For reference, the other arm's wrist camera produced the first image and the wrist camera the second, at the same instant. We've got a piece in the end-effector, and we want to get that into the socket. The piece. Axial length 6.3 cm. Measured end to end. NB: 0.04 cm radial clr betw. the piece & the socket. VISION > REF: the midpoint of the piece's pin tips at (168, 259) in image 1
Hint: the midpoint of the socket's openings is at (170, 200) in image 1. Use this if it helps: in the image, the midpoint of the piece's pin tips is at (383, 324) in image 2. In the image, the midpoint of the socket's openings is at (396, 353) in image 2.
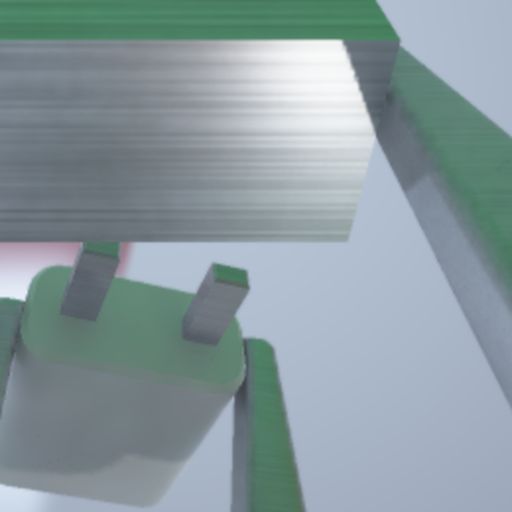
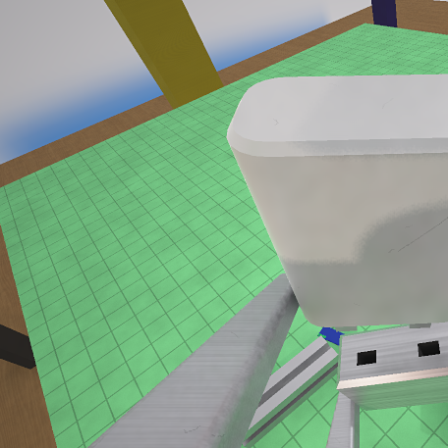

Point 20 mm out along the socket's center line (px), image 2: (379, 326)
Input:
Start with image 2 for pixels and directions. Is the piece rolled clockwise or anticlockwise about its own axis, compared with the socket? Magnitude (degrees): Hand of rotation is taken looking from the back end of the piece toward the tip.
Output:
Anticlockwise, 1 deg
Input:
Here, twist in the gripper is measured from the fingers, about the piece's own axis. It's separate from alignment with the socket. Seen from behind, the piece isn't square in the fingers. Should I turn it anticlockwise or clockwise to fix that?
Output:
clockwise
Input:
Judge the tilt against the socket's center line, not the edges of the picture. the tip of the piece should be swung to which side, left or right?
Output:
right
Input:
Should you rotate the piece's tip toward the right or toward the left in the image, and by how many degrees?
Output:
Toward the right, 17°
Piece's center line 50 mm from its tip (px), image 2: (383, 186)
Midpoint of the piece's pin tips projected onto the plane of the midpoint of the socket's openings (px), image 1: (169, 187)
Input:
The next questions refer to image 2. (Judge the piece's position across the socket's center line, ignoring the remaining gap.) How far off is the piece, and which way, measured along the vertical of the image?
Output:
3 mm toward the top
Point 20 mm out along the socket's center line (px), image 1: (169, 288)
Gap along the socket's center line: 16 mm
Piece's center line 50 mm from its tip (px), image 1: (94, 417)
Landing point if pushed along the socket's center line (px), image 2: (396, 346)
